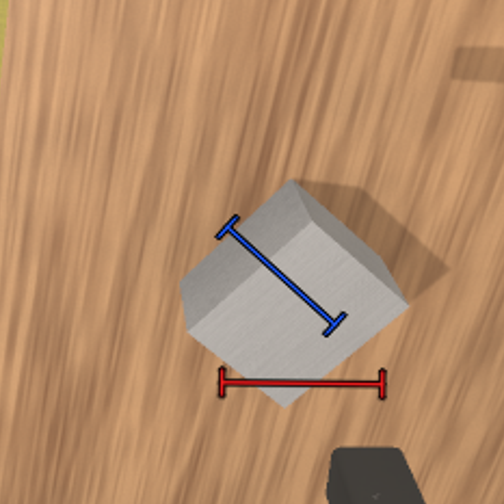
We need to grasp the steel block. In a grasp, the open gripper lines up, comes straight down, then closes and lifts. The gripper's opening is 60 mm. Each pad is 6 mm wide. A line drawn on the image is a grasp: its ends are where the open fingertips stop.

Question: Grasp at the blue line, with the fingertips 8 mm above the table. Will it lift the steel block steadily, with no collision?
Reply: Yes.
